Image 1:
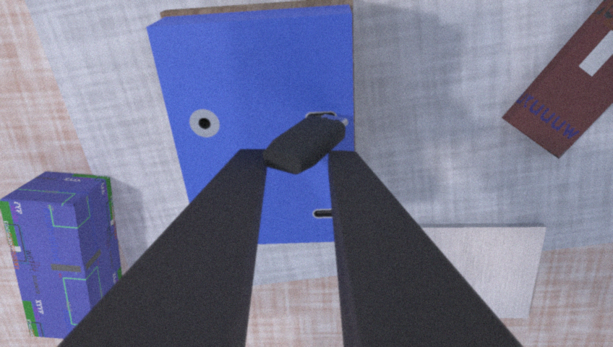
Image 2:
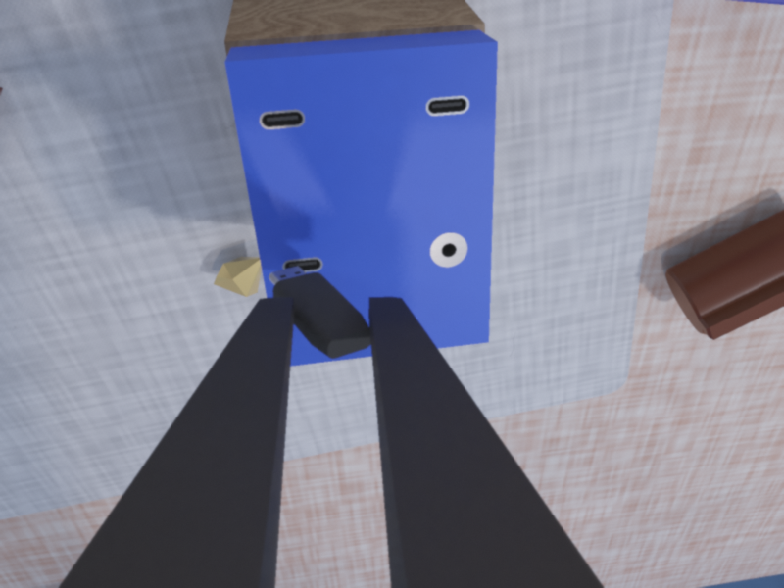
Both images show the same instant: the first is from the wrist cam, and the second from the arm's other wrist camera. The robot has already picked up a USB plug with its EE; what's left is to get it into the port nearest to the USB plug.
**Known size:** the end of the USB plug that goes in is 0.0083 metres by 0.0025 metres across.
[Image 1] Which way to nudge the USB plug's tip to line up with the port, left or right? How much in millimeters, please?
left, 4 mm
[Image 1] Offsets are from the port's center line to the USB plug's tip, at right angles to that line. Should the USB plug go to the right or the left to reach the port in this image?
The left
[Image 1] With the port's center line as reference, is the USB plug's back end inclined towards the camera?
yes
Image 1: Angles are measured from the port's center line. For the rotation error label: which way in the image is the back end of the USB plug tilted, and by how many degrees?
Left, 24°
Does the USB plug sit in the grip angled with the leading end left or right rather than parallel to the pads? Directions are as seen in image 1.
right
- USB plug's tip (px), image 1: [335, 119]
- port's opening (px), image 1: [321, 117]
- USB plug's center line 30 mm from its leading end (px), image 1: [286, 158]
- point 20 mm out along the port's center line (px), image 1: [320, 146]
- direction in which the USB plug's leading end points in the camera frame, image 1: [0.44, -0.41, 0.80]
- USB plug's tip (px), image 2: [284, 273]
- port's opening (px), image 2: [302, 265]
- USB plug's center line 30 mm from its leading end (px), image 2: [345, 338]
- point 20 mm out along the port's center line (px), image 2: [303, 308]
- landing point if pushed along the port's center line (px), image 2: [284, 267]
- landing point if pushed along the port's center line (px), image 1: [335, 116]
